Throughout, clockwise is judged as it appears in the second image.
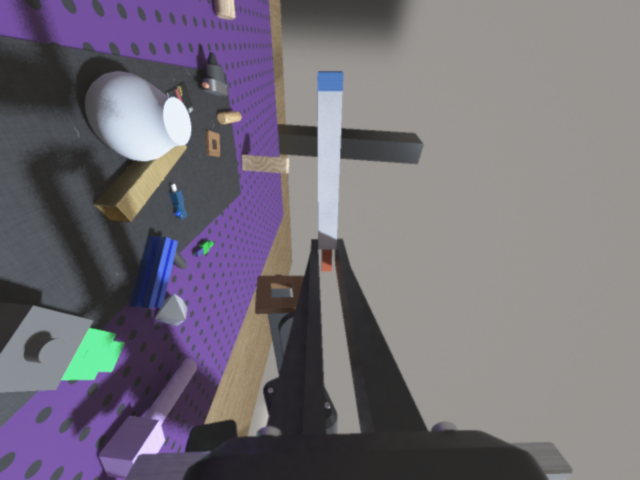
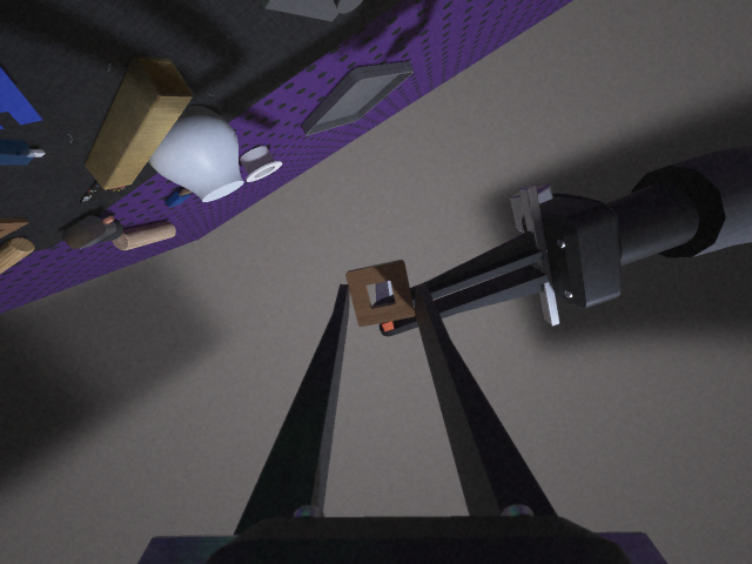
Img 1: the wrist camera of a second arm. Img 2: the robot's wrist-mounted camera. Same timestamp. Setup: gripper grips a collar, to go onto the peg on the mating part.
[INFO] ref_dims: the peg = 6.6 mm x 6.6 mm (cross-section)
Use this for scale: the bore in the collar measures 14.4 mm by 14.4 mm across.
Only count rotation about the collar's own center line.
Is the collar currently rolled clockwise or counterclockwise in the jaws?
Counterclockwise
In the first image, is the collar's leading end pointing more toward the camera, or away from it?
Toward
